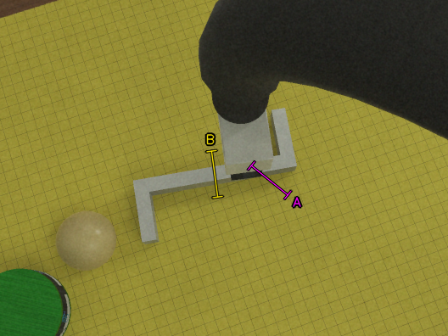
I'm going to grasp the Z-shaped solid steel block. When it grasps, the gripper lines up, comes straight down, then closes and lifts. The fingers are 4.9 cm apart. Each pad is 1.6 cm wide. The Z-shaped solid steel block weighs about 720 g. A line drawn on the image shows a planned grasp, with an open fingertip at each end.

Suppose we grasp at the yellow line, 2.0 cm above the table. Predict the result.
It's held firmly, and lifts cleanly.
